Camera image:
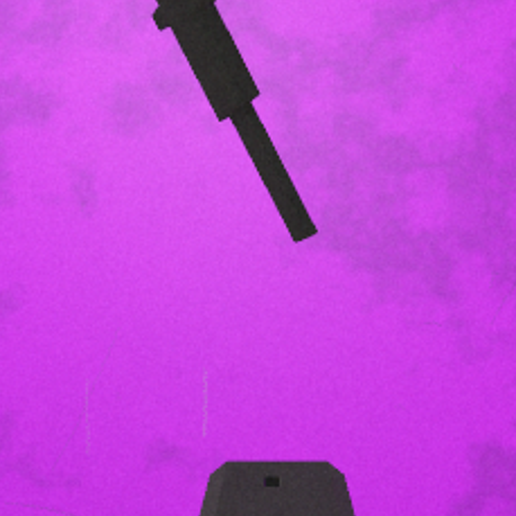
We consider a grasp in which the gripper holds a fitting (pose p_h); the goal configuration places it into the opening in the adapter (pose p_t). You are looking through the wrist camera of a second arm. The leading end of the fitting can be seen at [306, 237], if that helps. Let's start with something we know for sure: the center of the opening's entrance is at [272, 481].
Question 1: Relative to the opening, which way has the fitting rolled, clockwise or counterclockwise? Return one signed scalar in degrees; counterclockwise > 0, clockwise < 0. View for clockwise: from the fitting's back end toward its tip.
21.8
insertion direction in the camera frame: [0.00, 0.97, 0.26]
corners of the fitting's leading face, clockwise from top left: [294, 243], [303, 238], [318, 232], [309, 237]
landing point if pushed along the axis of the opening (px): [304, 480]
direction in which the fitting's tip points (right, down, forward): [0.47, 0.84, 0.25]
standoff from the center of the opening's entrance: 27.6 mm
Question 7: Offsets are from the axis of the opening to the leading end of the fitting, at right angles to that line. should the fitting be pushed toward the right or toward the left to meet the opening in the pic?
toward the left
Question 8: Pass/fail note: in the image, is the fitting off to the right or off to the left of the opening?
Off to the right
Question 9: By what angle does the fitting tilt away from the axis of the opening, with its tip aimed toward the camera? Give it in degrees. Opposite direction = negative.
-2.0
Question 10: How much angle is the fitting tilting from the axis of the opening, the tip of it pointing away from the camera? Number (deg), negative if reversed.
2.0
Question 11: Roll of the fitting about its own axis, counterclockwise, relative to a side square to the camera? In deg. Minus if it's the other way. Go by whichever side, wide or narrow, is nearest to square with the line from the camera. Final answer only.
22.3
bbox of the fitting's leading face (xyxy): [294, 232, 318, 243]
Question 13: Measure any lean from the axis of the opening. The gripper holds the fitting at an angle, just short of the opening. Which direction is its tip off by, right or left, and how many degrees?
Right, 28.3 degrees
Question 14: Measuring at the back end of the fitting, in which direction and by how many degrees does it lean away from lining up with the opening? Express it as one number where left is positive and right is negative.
+28.3°
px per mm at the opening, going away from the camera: 2.0
